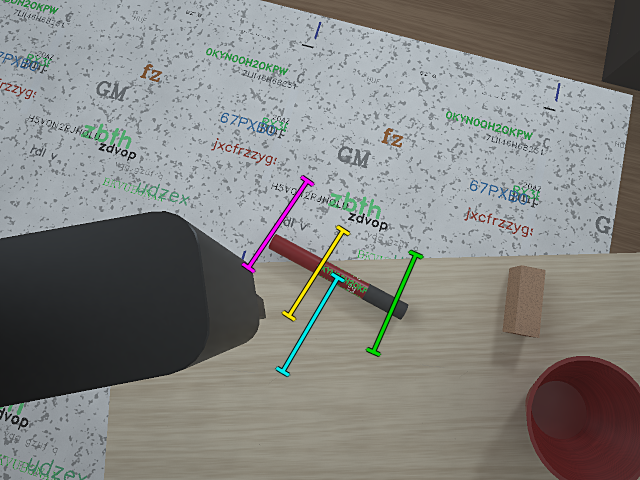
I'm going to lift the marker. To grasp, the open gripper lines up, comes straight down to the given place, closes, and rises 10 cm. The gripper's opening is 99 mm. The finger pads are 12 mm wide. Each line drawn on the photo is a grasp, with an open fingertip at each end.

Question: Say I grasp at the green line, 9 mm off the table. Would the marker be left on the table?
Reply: No.

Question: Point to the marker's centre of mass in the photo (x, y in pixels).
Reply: [337, 276]
